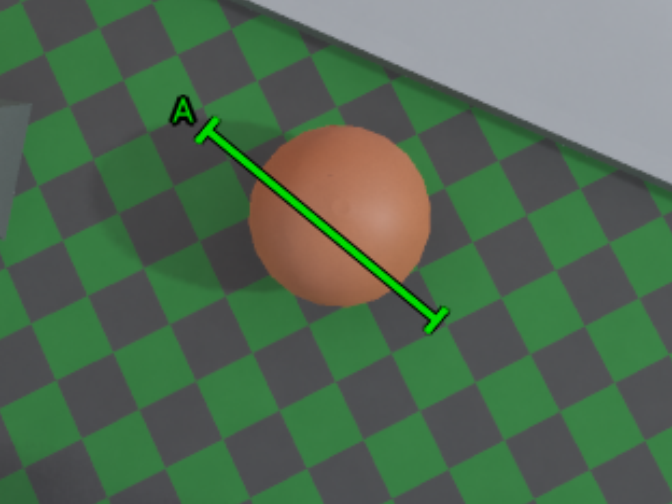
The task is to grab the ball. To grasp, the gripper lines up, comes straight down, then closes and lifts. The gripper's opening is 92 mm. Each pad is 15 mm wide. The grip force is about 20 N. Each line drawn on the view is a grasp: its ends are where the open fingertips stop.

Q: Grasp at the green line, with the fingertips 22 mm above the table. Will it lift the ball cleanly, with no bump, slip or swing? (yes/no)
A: yes
